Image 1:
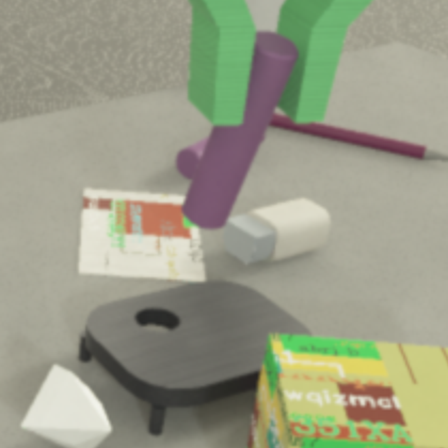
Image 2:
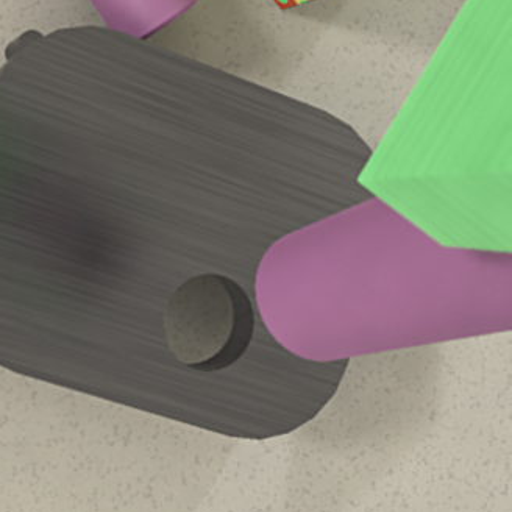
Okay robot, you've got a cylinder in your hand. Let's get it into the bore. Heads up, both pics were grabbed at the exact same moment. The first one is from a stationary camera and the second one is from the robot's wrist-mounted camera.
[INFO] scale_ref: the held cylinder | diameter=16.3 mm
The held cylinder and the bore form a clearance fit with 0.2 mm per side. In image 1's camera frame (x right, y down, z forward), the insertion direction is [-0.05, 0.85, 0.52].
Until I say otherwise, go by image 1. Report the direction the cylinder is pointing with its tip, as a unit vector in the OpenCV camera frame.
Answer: [-0.22, 0.72, 0.66]
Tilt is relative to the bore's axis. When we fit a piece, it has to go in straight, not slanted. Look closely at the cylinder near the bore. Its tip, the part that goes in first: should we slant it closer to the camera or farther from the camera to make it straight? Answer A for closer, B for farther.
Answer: A
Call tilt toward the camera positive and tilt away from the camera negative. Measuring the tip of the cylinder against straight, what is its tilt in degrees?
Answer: -9°
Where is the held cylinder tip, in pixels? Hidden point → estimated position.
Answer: (203, 216)
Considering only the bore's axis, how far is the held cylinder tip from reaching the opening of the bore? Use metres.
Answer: 0.0432 m
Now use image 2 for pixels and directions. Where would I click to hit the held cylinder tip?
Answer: (312, 295)
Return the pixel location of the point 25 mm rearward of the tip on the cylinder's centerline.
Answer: (443, 257)
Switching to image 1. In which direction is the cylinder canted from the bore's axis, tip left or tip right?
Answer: left
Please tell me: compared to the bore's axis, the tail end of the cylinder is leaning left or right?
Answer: right
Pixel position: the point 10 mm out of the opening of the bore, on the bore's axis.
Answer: (160, 295)
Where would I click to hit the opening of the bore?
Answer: (157, 319)
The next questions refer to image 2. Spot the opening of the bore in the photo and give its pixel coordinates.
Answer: (209, 322)
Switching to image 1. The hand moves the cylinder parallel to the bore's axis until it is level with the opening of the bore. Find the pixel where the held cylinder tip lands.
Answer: (187, 323)
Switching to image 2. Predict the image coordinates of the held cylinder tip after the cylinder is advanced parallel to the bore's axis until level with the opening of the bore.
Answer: (176, 270)
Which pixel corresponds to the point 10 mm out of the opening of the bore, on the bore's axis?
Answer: (236, 330)
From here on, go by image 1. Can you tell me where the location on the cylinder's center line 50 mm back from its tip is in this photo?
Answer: (255, 90)
